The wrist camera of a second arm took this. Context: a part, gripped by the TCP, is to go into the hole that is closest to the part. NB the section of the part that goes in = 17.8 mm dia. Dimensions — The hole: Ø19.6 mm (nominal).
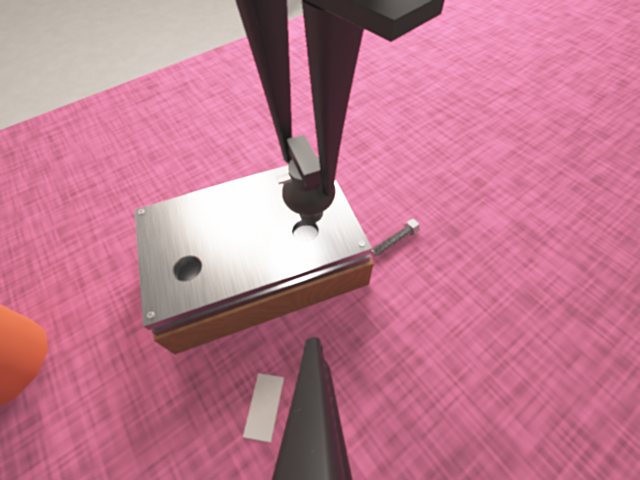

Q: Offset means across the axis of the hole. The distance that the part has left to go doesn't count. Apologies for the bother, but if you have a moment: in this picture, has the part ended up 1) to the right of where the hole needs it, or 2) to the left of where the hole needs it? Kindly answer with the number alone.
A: 1

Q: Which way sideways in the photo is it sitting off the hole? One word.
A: right

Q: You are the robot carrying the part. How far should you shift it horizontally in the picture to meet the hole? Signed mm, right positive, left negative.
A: -6 mm

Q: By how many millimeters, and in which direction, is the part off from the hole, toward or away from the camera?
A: 5 mm away from the camera

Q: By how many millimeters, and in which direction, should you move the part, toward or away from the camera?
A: 5 mm toward the camera

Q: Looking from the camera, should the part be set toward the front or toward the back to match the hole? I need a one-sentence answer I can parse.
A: It should be set toward the front.

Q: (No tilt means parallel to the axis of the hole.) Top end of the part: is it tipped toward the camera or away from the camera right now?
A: away

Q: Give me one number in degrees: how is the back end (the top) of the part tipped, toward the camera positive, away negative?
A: -2°

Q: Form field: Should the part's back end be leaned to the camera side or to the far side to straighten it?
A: The back end should be leaned 2° to the camera side.
